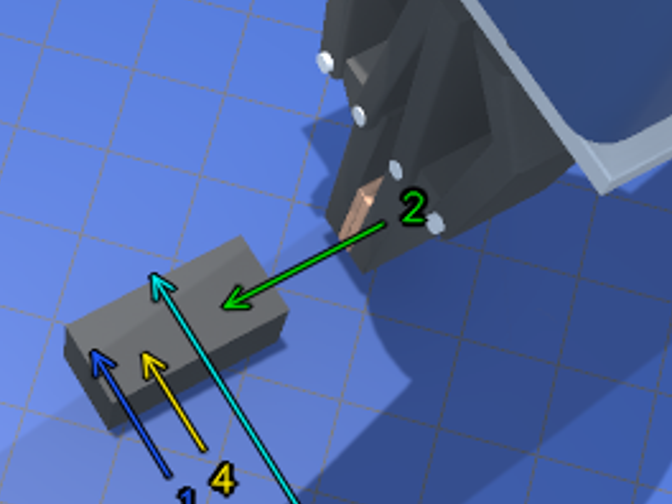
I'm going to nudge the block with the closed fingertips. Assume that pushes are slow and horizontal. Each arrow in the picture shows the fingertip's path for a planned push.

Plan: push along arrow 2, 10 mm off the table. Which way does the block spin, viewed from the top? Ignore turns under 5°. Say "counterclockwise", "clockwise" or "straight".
straight

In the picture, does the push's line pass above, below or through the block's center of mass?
Through it

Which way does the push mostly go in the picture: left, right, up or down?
left
